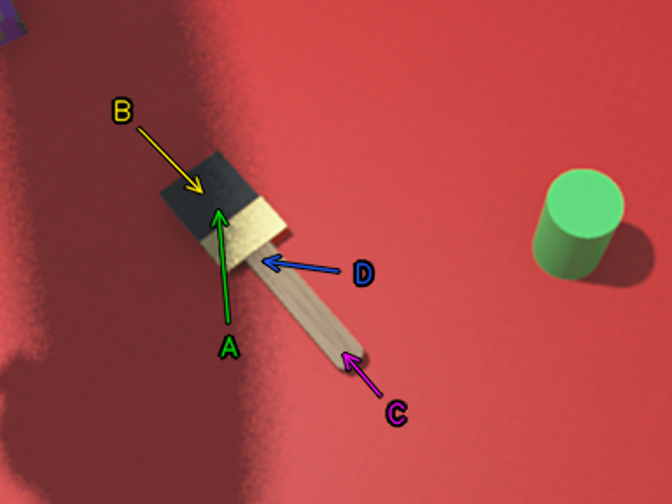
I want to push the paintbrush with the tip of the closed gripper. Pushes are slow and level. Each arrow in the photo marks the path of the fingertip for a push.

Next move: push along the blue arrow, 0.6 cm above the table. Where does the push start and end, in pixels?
From (338, 271) to (264, 261)

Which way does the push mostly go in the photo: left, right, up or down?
left

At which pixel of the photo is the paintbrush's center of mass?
(254, 248)

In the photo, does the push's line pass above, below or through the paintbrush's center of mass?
Below it

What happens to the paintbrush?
It slides, and turns clockwise by about 10° (seen from above).
